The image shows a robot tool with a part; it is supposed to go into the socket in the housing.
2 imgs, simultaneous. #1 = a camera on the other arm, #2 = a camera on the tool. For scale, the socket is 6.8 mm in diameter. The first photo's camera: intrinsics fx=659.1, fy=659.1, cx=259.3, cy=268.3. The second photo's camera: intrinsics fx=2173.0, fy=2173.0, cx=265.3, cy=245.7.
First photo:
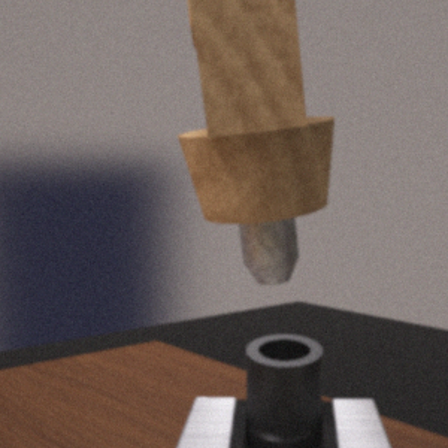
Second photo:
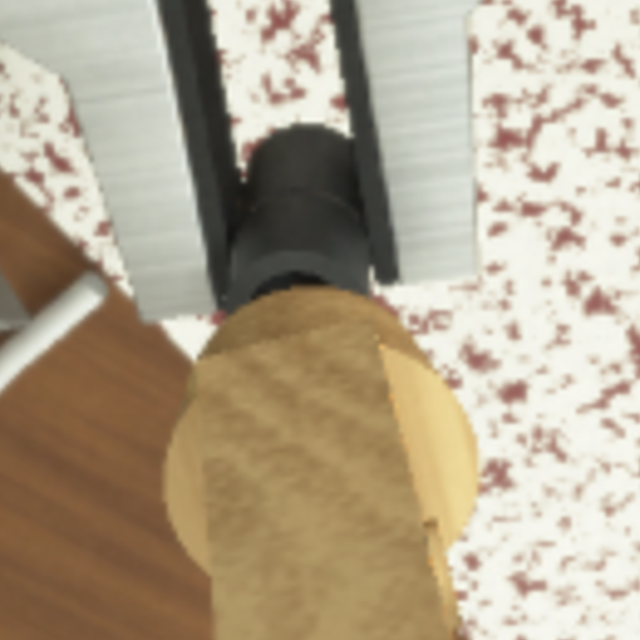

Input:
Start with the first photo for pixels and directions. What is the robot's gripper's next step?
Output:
Swing the part's back end 6° to the right, pivoting on its tip. Shift the part 1.3 mm to the right and 4.6 mm away from the viewer. Then push it straight in.
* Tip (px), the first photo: x=273, y=280
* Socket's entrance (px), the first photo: x=284, y=349
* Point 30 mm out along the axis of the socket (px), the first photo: x=285, y=109
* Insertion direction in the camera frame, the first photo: [0.01, 0.95, 0.30]
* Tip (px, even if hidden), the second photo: x=297, y=328
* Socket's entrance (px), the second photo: x=296, y=316
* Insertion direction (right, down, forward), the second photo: [0.05, -0.42, 0.91]
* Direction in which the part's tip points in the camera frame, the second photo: [-0.06, -0.43, 0.90]
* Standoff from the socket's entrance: 11.0 mm
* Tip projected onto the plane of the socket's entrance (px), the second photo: x=303, y=252
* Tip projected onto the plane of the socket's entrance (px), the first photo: x=273, y=365

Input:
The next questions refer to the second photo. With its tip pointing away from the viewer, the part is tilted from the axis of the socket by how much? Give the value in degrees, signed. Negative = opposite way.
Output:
0
